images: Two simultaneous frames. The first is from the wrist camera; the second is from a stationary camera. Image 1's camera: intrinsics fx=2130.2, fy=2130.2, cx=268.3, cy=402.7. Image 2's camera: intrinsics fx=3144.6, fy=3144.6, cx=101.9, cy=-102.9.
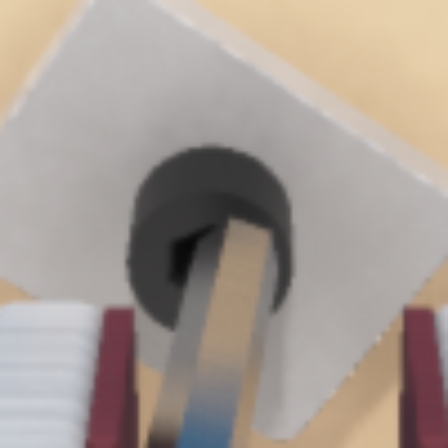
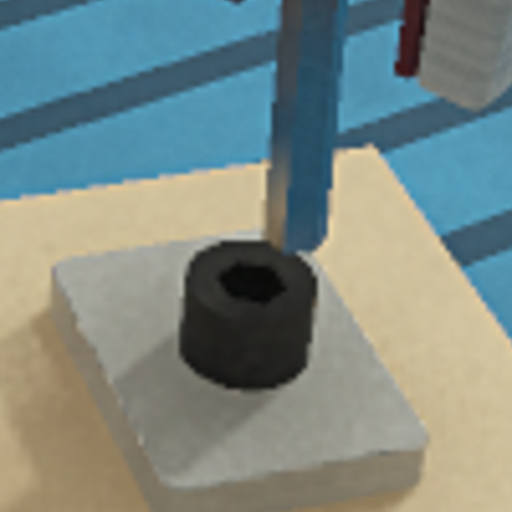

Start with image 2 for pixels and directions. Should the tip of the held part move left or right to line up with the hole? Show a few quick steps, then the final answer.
Tip at (294, 240), hole at (252, 280)
Gap along the axis ≈ 5.2 mm
Pushed straight in, it lands at (289, 274)
Its miss has a component of 36.7 px right
Scale that way ≈ 8.14 px/mm
Offset = 36.7 / 8.14 = 4.5 mm
So: Left

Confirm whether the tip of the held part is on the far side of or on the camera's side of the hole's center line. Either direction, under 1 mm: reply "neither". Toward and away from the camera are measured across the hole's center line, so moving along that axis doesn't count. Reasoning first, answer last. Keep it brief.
Image 2: tip at (294, 240), hole at (252, 280)
Image 1: tip at (238, 254), hole at (209, 267)
Let g be the gap along the axis, d the offset away from image 2's camera, and s the offset to the right in image 2
s ≈ 4.5 mm
In image 2 it looks 5.4 mm out along the axis: 0.79 g + 0.61 d = 5.4
In image 1 it looks -1.4 mm out along the axis: 0.46 g - 0.76 d - 0.47 s = -1.4
Solving: g = 5.2 mm, d = 2.2 mm
So: Far side

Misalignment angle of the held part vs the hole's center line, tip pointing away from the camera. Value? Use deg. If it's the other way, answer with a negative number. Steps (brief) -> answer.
If it were straight, the held part would be seen about 53° from end-on
It's seen about 58° from end-on
Its tail end leans 58 - 53 = 5° away from the camera, so its tip points towards the camera
So: -5

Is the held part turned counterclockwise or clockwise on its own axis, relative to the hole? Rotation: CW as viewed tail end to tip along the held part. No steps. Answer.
Counterclockwise

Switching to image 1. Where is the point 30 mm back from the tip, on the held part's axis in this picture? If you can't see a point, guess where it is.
(207, 399)

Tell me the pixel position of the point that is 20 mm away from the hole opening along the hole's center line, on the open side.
(204, 368)

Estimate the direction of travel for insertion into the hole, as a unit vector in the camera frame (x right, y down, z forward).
[0.00, -0.51, 0.86]

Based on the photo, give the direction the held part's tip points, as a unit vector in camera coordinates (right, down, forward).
[0.07, -0.46, 0.88]

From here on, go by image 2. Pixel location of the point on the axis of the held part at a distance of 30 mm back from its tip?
(312, 25)

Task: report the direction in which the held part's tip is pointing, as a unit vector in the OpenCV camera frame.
[-0.05, 0.90, 0.44]

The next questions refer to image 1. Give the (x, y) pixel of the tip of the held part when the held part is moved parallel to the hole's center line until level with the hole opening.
(239, 230)
